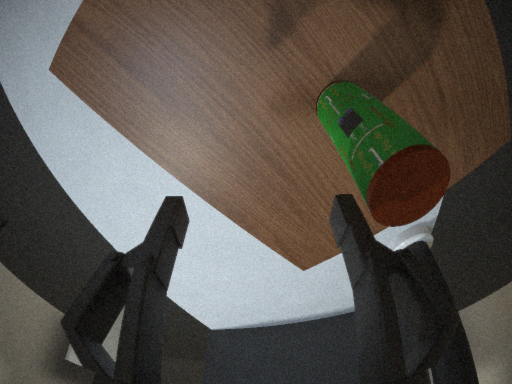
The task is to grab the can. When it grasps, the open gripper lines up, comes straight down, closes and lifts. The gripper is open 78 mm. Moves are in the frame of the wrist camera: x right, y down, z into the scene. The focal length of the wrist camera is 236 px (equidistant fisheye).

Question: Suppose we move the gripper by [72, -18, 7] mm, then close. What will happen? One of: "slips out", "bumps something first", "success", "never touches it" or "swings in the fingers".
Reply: success

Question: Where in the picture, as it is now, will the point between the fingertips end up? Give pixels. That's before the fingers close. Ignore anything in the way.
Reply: [377, 176]

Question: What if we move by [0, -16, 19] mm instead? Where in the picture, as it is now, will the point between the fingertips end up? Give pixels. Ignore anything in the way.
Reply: [258, 180]

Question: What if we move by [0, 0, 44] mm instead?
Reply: [258, 204]

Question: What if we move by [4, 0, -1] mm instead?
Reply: [267, 208]

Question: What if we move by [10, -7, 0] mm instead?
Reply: [277, 195]
